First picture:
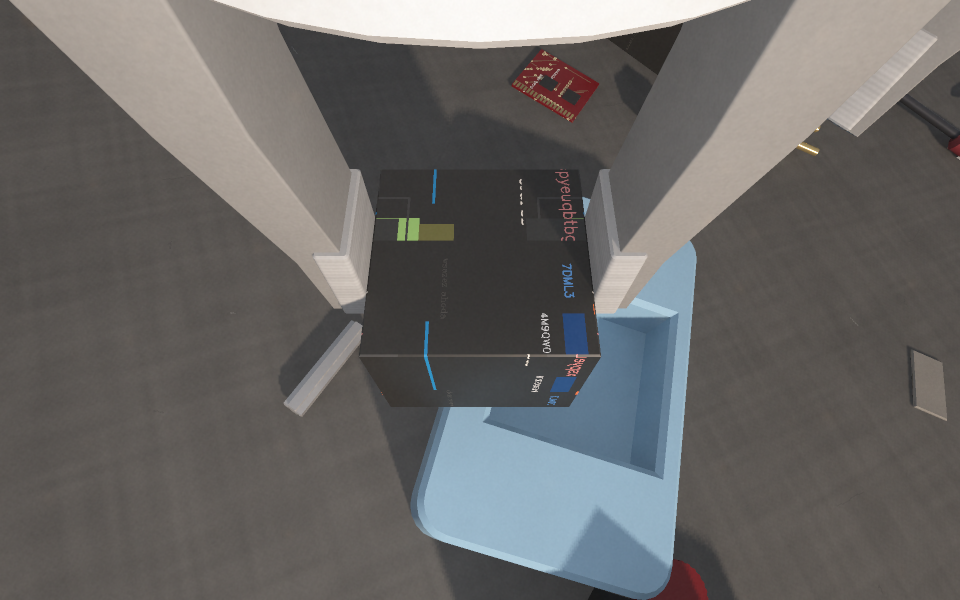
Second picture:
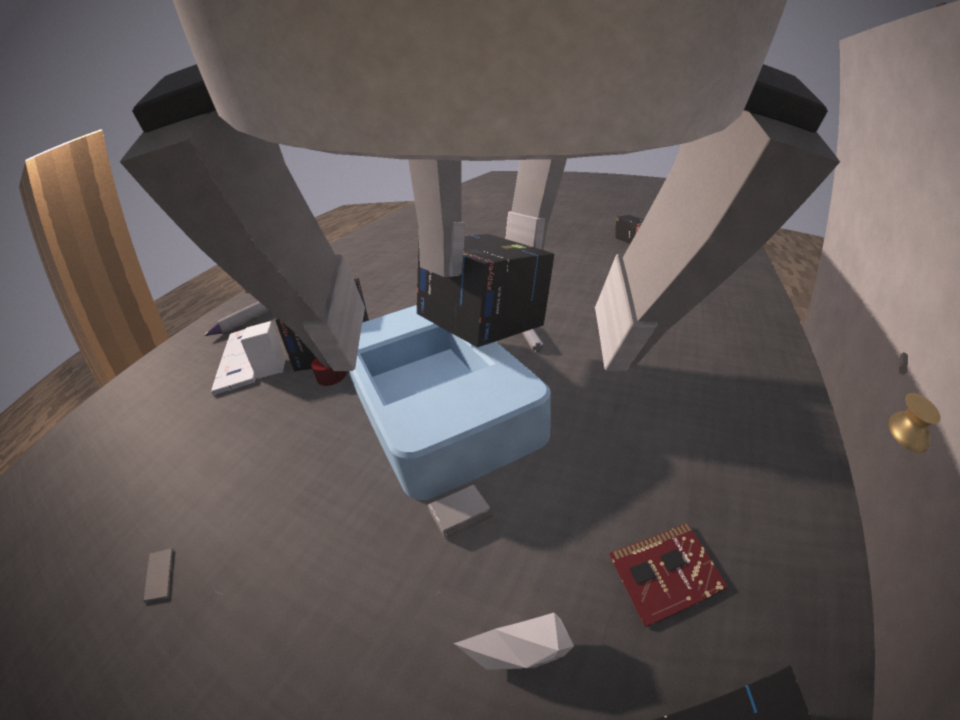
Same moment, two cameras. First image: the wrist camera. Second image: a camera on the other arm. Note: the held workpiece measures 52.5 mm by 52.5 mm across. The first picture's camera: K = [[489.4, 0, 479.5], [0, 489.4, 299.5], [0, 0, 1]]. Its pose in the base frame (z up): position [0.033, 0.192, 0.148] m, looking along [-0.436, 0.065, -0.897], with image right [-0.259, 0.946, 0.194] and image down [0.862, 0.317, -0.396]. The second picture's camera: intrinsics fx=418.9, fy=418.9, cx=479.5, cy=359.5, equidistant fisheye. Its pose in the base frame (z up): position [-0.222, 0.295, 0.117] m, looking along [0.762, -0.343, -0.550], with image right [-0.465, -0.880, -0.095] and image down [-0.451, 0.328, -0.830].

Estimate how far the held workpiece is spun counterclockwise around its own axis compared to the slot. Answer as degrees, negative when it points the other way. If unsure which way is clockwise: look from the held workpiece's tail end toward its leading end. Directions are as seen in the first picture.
15
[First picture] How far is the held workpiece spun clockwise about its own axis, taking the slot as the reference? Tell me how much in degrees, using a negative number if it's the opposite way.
-15
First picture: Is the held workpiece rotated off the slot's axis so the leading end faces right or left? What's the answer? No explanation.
right
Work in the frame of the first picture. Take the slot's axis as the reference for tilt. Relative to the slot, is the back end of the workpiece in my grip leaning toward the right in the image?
No
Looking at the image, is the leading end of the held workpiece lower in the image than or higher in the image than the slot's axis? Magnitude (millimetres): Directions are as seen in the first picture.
higher, 7.4 mm
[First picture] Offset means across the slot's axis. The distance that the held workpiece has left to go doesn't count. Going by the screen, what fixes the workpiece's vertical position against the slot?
Bring it lower
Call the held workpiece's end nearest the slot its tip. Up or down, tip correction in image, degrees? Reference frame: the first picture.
Up 3°
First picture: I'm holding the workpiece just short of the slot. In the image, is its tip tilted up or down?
Down
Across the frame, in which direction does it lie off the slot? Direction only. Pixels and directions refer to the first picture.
left
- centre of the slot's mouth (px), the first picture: (589, 362)
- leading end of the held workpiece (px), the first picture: (480, 325)
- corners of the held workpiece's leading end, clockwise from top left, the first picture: (403, 255), (556, 255), (568, 407), (391, 407)
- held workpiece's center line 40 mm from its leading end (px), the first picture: (480, 260)
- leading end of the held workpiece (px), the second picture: (480, 319)
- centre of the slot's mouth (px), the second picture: (419, 356)
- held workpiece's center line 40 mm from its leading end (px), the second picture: (486, 252)
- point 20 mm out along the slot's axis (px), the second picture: (413, 324)
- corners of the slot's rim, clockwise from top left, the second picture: (359, 351), (445, 321), (490, 363), (386, 402)
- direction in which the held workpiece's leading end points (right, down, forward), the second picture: [-0.08, 0.88, 0.47]
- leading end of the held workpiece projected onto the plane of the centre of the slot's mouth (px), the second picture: (481, 331)
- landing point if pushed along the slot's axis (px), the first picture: (475, 334)
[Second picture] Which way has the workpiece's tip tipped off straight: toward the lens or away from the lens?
Toward the lens, by 4°.
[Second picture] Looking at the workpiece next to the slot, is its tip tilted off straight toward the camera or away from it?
Its tip is tilted off toward the camera.
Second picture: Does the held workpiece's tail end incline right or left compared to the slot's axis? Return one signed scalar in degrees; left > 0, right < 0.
-11
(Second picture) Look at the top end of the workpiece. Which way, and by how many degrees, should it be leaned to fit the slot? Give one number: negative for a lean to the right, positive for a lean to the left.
+11°
